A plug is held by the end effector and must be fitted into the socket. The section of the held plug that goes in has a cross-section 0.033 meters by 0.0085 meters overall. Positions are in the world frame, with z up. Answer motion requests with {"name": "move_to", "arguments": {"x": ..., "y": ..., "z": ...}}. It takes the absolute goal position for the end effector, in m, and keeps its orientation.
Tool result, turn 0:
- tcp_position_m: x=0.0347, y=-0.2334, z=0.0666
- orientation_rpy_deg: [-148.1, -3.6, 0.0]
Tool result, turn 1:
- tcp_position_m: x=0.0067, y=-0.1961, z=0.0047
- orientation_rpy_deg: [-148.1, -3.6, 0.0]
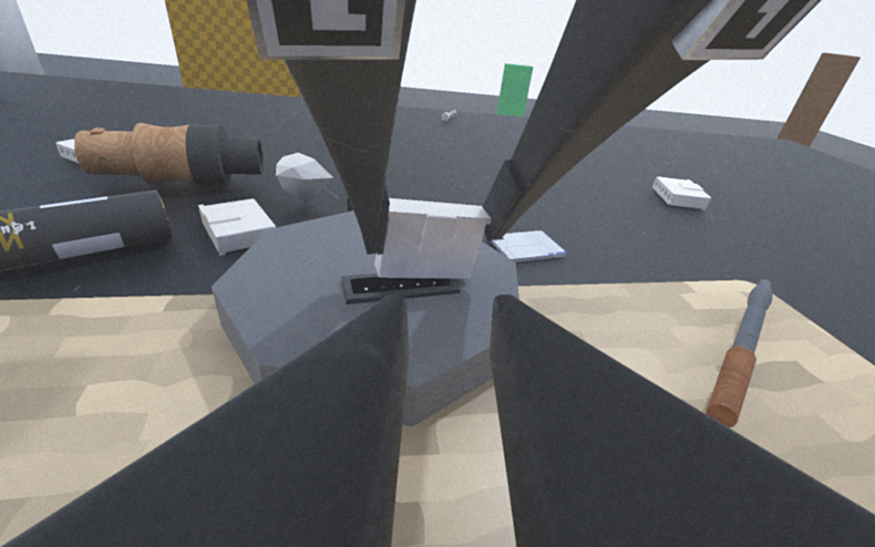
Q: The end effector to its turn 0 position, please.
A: {"name": "move_to", "arguments": {"x": 0.0347, "y": -0.2334, "z": 0.0666}}
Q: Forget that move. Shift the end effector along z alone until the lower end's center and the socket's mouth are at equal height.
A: {"name": "move_to", "arguments": {"x": 0.0067, "y": -0.1961, "z": 0.0025}}
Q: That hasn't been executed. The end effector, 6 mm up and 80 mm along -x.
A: {"name": "move_to", "arguments": {"x": -0.0733, "y": -0.1961, "z": 0.0107}}
